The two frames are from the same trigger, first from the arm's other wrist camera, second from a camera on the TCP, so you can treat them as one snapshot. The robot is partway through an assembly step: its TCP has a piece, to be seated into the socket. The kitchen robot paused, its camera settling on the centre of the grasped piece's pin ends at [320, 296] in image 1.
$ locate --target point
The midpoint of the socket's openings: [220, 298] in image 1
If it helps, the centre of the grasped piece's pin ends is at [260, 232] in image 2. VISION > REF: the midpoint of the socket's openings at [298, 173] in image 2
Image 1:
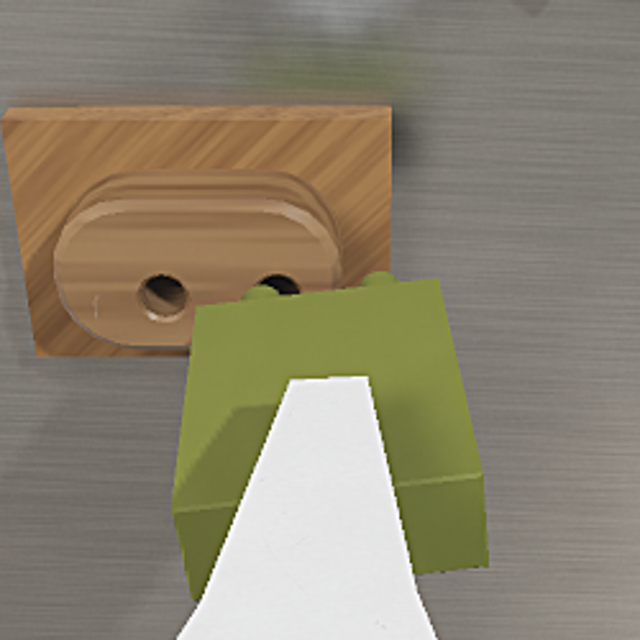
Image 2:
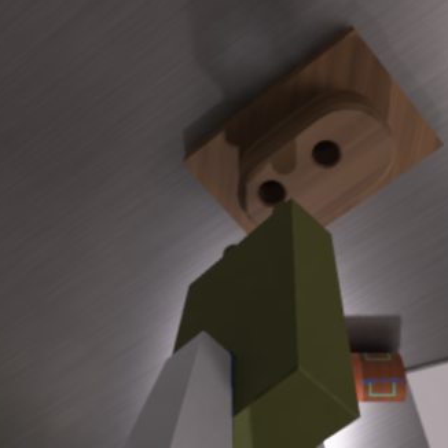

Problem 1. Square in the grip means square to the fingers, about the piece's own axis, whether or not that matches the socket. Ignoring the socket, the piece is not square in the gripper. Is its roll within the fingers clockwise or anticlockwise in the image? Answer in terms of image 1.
Anticlockwise
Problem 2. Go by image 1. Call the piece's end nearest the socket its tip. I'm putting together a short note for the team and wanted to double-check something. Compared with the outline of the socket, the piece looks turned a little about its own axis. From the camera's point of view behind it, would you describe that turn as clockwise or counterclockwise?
Counterclockwise
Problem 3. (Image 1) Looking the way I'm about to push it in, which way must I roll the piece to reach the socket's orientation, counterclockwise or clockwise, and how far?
Clockwise, 6°.
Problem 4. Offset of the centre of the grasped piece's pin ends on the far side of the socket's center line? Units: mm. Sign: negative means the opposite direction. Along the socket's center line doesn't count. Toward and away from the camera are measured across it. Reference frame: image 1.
-6.1
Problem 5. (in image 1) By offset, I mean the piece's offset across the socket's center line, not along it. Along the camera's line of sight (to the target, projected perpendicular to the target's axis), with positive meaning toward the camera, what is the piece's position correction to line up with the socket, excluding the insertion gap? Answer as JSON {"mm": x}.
{"mm": -6.1}
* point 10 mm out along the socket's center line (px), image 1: [215, 327]
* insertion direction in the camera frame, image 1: [-0.01, -0.54, 0.84]
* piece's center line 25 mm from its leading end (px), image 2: [256, 296]
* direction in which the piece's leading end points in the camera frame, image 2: [0.06, -0.32, 0.95]
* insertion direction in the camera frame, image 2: [0.03, -0.30, 0.95]
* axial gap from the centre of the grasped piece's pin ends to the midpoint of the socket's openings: 7.4 mm
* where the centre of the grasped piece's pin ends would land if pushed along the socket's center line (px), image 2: [260, 218]
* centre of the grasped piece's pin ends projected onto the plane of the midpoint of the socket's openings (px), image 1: [321, 275]
